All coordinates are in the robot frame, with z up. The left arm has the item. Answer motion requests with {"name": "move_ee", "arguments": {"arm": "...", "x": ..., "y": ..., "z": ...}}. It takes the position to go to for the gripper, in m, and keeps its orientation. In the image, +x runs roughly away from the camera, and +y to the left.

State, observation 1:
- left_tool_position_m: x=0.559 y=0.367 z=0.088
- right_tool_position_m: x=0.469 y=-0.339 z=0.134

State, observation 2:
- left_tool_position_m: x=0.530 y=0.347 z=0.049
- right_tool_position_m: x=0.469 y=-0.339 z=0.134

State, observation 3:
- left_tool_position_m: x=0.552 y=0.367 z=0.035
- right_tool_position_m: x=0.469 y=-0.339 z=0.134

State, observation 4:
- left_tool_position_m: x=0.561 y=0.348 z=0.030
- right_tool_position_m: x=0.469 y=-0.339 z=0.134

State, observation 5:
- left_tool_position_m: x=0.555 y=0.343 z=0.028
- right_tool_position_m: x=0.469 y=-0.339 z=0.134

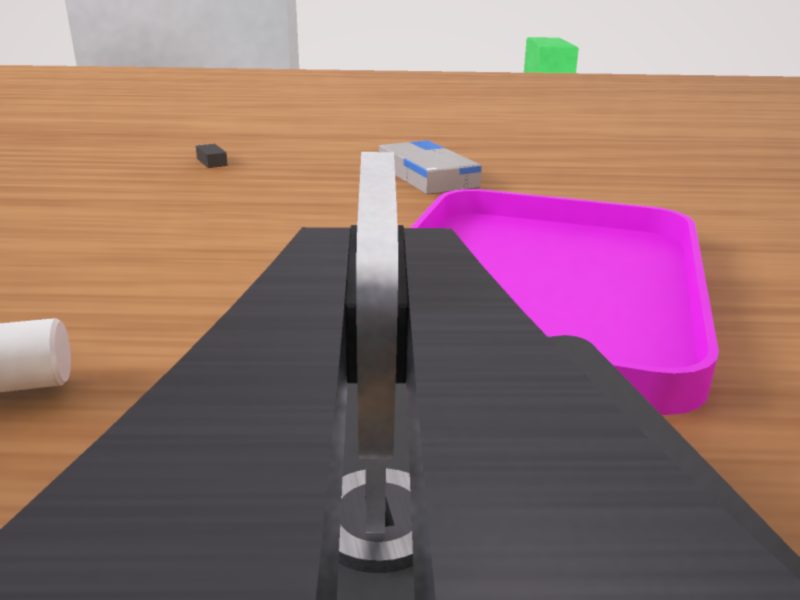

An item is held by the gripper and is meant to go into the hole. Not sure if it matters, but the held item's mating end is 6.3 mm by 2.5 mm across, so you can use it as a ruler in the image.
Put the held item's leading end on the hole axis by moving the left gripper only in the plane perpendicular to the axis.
{"name": "move_ee", "arguments": {"arm": "left", "x": 0.560, "y": 0.342, "z": 0.028}}

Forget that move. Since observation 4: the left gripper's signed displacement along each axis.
x=-0.006 y=-0.005 z=-0.002

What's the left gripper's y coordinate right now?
0.343 m
